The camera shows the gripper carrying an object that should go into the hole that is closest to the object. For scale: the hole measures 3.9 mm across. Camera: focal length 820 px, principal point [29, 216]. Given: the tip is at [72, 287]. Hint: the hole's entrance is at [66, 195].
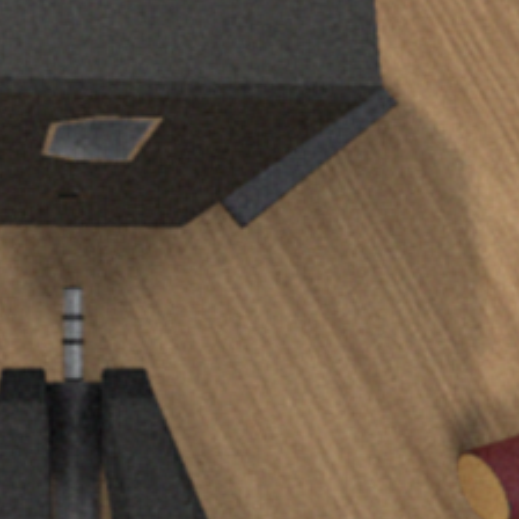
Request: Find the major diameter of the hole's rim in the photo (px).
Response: 25 px
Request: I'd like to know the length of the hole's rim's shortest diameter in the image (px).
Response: 5 px
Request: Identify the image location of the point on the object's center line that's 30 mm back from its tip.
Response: [74, 493]
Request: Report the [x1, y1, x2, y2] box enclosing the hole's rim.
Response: [53, 192, 78, 198]
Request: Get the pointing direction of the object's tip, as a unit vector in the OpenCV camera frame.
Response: [0.00, -0.98, 0.19]
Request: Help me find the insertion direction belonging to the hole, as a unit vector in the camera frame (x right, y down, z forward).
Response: [0.00, -0.98, 0.19]
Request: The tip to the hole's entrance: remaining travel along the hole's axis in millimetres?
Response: 13.9 mm
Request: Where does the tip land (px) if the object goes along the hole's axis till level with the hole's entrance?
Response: [71, 198]
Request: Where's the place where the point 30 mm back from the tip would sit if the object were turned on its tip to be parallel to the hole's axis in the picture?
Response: [74, 493]
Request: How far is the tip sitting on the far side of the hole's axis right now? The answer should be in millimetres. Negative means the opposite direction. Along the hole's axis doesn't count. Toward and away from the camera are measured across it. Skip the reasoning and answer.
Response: 2.1
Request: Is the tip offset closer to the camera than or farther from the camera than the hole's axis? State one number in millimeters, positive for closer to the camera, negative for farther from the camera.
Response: -2.1
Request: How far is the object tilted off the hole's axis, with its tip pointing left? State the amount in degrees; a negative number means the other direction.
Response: 0
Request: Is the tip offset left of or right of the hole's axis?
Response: right
